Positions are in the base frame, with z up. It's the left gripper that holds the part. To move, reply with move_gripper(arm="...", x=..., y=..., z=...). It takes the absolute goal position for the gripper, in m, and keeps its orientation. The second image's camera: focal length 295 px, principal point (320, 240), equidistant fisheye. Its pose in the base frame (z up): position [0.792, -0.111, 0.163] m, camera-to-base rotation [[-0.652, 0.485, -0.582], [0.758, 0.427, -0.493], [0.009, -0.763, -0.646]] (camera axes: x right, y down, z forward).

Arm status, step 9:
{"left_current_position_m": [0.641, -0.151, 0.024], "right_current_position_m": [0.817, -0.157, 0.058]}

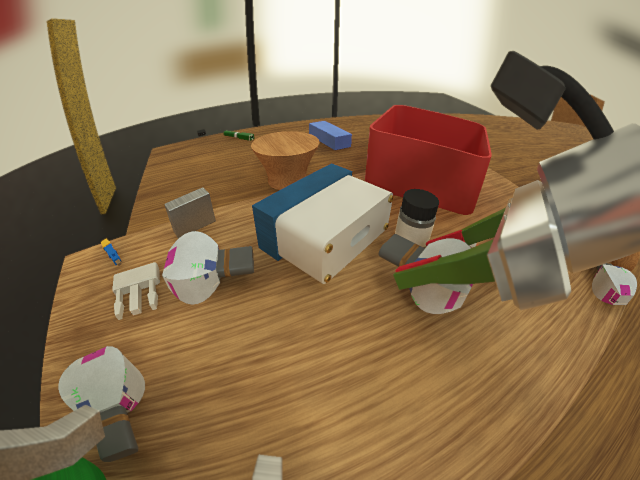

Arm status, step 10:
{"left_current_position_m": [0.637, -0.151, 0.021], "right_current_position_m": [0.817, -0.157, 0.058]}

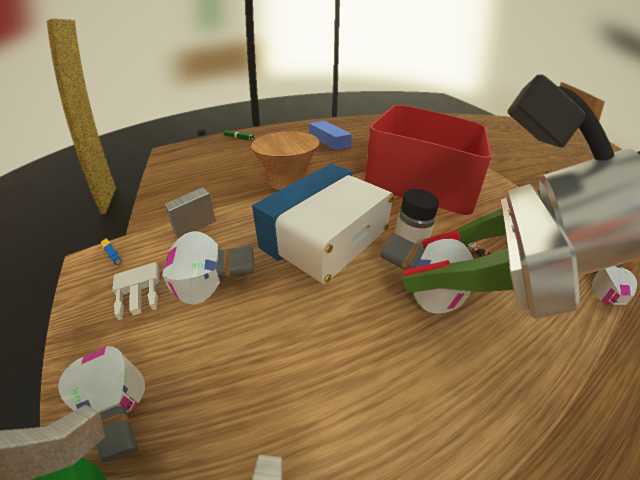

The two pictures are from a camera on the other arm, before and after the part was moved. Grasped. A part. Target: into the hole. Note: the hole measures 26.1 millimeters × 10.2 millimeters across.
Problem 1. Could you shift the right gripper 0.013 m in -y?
move_gripper(arm="right", x=0.817, y=-0.170, z=0.058)
